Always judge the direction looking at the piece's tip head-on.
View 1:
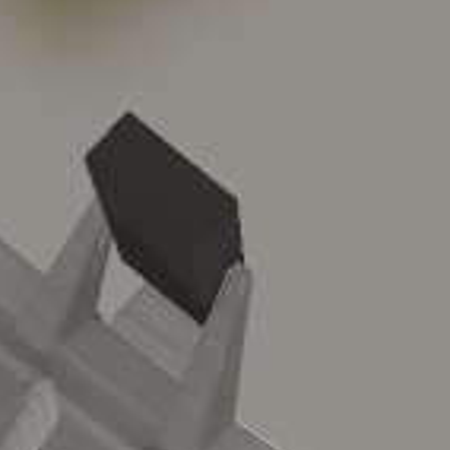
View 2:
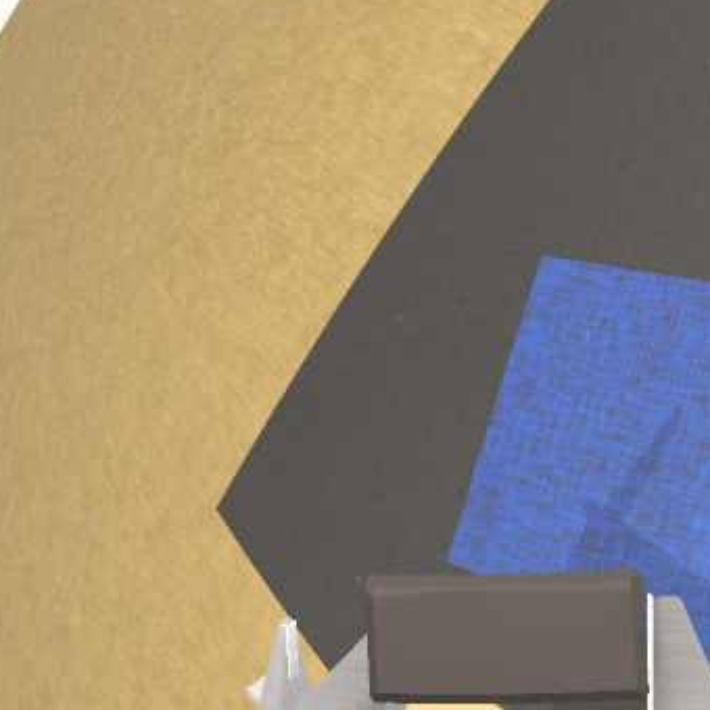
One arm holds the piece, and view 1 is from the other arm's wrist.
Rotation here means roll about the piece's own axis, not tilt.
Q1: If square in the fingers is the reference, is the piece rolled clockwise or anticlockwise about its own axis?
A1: clockwise
